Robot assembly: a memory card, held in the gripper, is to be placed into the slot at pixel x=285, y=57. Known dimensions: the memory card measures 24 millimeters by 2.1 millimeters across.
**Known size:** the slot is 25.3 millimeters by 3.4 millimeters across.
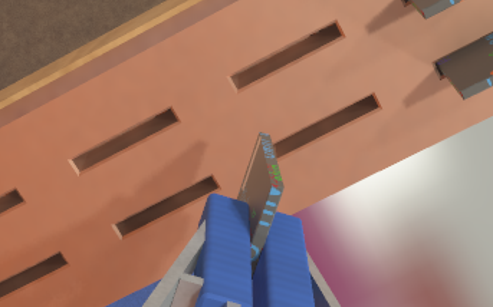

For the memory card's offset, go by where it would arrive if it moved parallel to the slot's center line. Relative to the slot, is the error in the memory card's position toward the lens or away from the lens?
Away from the lens

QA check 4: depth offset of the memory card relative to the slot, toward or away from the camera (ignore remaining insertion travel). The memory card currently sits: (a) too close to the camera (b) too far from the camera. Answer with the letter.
b

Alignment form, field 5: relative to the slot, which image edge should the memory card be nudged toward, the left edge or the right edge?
Right edge

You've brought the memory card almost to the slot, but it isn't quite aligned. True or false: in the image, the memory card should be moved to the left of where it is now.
False

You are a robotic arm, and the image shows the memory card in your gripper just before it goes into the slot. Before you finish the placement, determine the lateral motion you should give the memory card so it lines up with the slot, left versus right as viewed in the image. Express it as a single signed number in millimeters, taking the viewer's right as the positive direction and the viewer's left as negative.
+10.8 mm

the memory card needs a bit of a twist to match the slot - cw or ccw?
cw

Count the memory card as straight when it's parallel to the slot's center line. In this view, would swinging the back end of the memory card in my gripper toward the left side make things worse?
No

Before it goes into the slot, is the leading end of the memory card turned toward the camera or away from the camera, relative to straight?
away

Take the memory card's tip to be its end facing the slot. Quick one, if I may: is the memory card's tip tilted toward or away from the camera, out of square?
Away

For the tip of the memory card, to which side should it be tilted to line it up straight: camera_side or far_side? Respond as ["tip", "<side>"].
["tip", "camera_side"]
